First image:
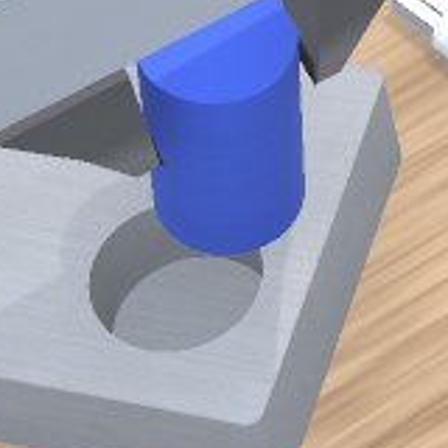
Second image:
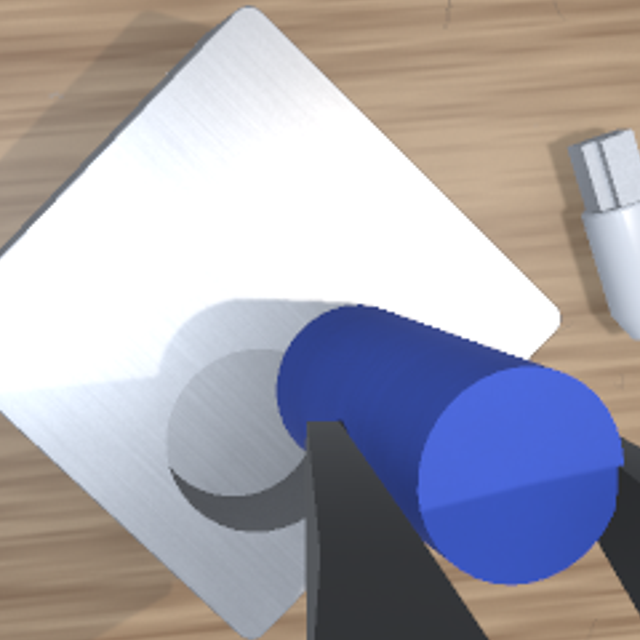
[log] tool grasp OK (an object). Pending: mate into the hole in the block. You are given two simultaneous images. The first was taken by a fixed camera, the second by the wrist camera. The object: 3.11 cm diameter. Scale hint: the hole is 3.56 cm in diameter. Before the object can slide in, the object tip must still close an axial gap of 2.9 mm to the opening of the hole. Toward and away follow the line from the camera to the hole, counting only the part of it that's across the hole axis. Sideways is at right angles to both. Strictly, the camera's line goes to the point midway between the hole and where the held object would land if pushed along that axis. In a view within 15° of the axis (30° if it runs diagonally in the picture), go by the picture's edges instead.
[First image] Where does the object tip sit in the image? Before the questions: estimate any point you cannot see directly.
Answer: (229, 191)
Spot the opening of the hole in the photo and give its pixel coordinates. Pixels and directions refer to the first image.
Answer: (176, 275)
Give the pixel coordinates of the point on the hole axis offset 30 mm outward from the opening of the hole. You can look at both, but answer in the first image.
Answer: (148, 204)
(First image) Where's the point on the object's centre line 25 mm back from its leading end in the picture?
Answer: (223, 127)
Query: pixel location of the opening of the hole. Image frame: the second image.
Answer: (258, 441)
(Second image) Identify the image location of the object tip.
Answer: (354, 385)
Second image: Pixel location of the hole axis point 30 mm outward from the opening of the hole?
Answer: (296, 484)
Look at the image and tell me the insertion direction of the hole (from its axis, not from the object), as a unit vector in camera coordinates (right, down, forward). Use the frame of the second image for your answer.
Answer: [-0.06, -0.06, 1.00]
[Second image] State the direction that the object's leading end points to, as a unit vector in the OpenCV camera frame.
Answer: [-0.17, -0.10, 0.98]
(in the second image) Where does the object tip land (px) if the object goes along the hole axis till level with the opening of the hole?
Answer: (350, 383)
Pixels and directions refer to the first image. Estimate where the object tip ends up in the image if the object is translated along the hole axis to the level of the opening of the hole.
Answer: (231, 198)
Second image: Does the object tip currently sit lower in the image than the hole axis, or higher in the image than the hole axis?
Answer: Higher
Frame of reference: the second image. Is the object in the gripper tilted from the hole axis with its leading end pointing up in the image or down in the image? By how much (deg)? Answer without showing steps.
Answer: 2.0° up
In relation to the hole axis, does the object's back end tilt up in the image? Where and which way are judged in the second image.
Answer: No
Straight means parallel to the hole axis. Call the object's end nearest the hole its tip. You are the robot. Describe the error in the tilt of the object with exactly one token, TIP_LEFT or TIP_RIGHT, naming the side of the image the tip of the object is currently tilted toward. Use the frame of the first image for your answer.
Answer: TIP_LEFT
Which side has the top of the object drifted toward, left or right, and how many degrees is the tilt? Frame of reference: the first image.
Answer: Right, 6.9°
